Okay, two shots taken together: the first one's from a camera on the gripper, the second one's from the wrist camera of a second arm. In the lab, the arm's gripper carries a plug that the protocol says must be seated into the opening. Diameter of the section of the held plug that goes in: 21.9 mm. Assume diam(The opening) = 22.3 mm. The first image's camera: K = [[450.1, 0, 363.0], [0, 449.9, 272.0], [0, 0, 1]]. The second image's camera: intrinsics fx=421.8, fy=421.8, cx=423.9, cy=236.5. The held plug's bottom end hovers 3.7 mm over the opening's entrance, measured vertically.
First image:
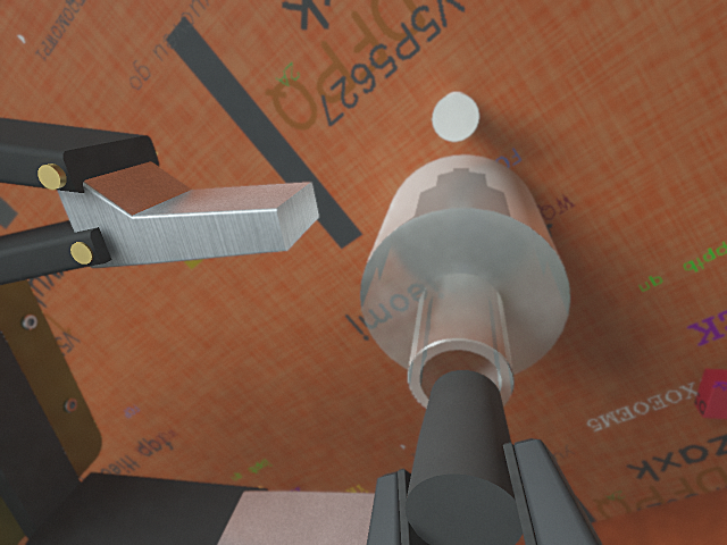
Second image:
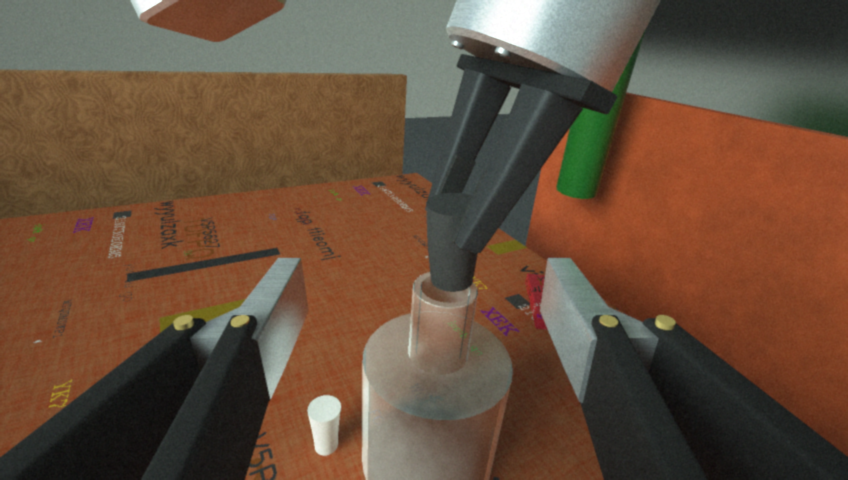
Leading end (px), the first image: [465, 398]
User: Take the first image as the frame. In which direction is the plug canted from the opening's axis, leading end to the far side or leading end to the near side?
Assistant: Far side
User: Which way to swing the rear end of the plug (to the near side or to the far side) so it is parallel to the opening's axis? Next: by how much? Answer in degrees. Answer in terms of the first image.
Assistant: Far side, 4°
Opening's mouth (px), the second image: [445, 287]
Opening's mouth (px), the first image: [459, 382]
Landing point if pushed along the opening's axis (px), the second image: [451, 286]
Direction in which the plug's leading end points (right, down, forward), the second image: [0.00, 0.88, 0.47]
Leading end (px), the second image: [451, 279]
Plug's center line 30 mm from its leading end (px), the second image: [454, 218]
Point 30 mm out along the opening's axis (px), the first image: [459, 474]
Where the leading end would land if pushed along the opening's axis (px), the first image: [465, 389]
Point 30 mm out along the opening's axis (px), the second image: [452, 227]
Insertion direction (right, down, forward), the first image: [0.19, -0.46, 0.87]
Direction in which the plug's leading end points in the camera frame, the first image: [0.22, -0.40, 0.89]
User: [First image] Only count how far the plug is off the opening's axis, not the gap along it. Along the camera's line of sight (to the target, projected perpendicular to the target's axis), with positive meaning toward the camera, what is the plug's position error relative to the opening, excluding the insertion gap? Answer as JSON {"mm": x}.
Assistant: {"mm": -2.4}
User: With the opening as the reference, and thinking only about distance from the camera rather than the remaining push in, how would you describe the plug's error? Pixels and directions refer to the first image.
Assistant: Further from the camera than the target
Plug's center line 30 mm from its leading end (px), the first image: [463, 490]
